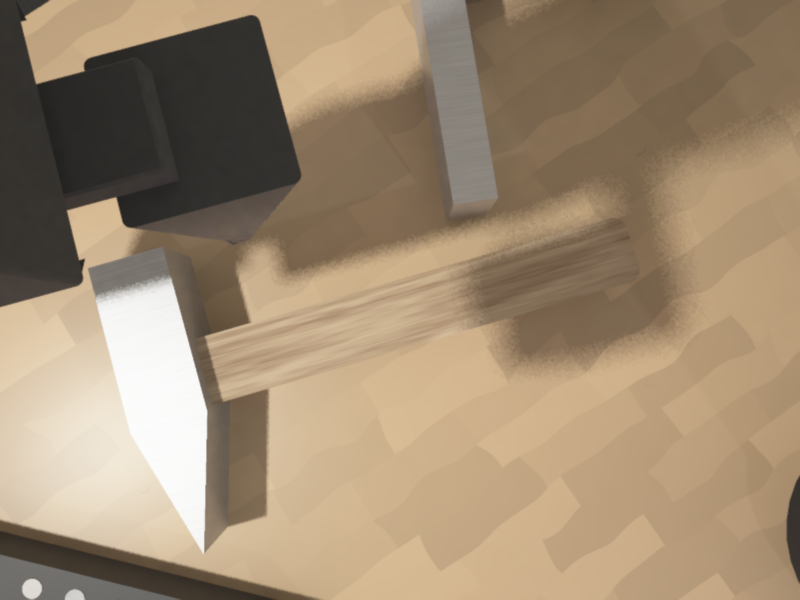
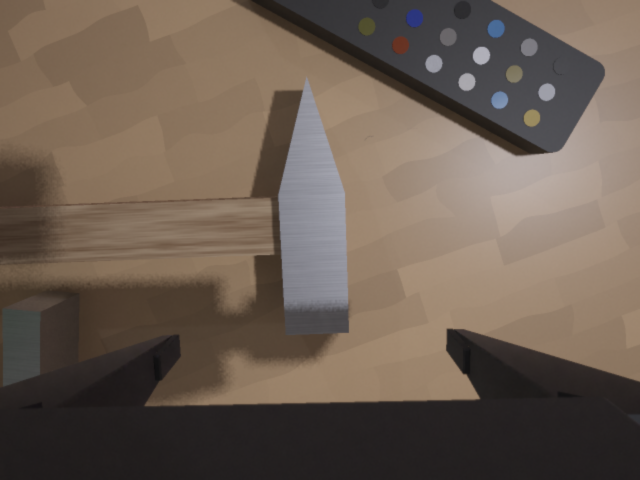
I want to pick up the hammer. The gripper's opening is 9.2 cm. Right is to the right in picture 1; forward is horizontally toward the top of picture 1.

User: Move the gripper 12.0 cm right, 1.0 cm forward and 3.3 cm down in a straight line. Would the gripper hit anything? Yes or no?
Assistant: No
